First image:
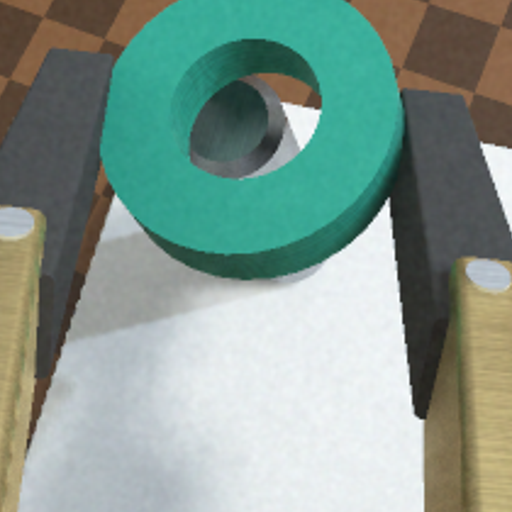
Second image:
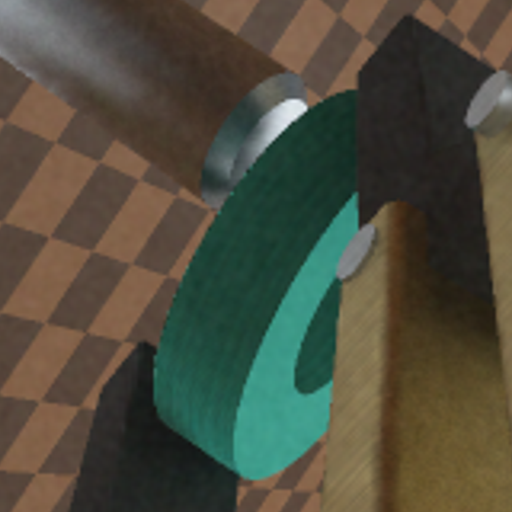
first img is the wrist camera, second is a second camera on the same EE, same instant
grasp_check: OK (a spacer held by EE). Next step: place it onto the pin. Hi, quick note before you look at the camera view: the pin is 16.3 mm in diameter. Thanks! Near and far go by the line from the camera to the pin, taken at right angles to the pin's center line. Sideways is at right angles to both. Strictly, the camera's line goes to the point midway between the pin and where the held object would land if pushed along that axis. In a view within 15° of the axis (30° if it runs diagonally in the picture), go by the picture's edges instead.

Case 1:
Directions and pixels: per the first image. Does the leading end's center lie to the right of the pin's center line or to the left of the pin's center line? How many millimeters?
Right, 3.1 mm
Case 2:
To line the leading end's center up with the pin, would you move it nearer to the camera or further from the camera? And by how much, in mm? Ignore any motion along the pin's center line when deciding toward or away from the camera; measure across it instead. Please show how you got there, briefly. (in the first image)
The first image: leading end at (260, 138), pin at (224, 119)
The second image: leading end at (273, 259), pin at (269, 151)
Let g be the gap along the axis, d the offset away from the first image's camera, and s the offset to the right in the first image
s ≈ 3.1 mm
In the first image it looks -4.4 mm out along the axis: 0.41 g + 0.91 d - 0.02 s = -4.4
In the second image it looks 6.4 mm out along the axis: 0.9 g + 0.26 d + 0.34 s = 6.4
Solving: g = 8.4 mm, d = -8.6 mm
=> Further, 8.6 mm
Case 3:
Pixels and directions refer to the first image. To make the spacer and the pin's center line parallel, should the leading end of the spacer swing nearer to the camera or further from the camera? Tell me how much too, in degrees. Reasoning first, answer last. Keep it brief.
Leading end at (260, 138)
10 mm back along its center line: (243, 104)
If it were straight, that would be at (246, 110)
The difference has a component of 6.9 px further from the camera
At about 7.46 px/mm, that's 6.9 / 7.46 = 0.9 mm
Its back end leans asin(0.9 / 10) = 5° that way, so its leading end points nearer to the camera
=> Further, 5°
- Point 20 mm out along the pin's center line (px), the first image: (194, 62)
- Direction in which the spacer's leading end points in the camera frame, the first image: [0.20, 0.53, 0.82]
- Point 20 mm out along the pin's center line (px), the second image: (422, 256)
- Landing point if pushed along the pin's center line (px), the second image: (211, 214)
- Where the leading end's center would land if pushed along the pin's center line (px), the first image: (270, 160)
